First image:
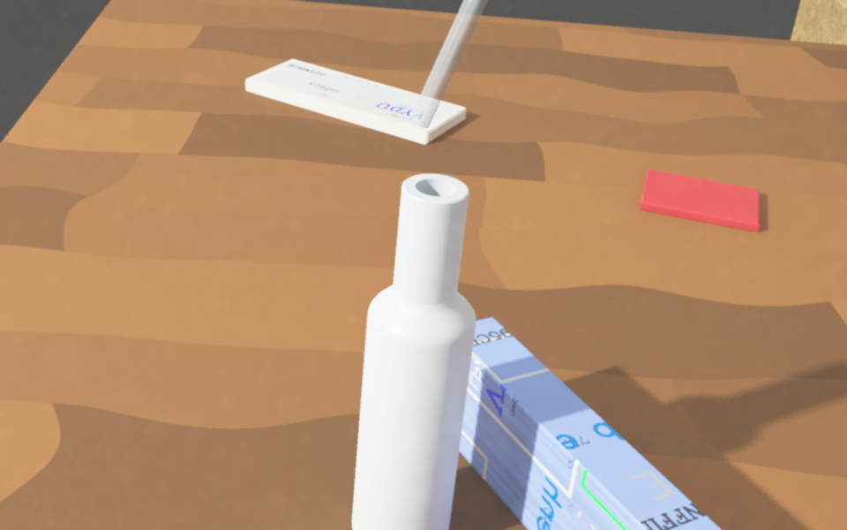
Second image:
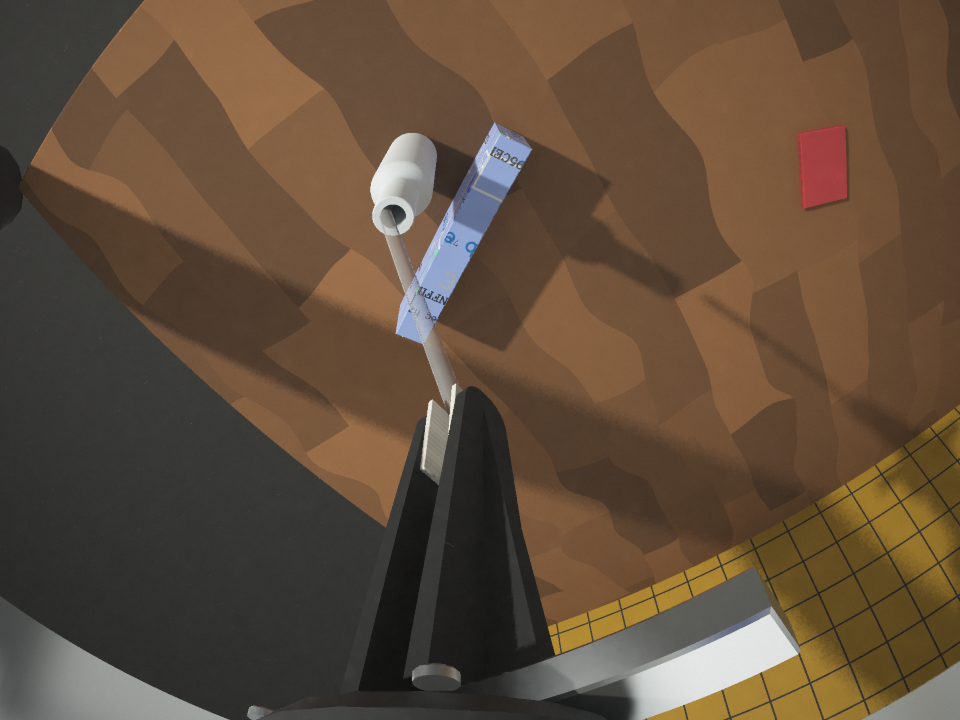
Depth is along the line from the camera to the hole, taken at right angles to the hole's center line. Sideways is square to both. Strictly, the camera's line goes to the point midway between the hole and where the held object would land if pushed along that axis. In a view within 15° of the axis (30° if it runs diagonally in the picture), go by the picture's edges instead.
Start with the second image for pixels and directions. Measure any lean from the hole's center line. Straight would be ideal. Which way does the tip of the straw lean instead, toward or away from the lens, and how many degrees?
Toward the lens, 6°

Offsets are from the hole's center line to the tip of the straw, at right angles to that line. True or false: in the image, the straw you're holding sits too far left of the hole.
True

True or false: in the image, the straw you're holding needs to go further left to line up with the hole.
False

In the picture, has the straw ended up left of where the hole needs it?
Yes

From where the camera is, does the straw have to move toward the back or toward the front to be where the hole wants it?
back

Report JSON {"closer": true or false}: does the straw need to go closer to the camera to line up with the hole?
{"closer": false}

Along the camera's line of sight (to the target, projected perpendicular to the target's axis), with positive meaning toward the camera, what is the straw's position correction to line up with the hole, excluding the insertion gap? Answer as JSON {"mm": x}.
{"mm": -5.7}

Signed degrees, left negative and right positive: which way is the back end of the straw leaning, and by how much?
+19°
